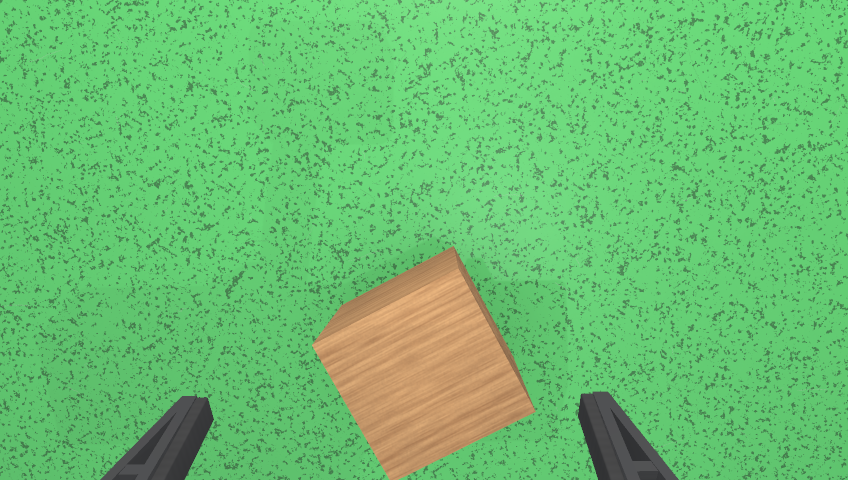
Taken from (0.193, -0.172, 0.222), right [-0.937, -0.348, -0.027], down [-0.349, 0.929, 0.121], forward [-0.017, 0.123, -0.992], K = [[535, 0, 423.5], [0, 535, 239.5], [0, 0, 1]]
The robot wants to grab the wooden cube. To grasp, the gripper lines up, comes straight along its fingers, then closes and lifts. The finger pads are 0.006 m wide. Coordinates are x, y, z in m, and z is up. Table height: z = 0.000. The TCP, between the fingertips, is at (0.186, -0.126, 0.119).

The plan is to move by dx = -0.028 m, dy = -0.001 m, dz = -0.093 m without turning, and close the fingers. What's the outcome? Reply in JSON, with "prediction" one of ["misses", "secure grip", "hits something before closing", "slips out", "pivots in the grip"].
{"prediction": "hits something before closing"}

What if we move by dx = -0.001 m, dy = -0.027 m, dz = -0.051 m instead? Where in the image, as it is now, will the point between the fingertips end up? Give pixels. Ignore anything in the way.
(444, 249)

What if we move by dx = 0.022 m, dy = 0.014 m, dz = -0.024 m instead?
(301, 383)
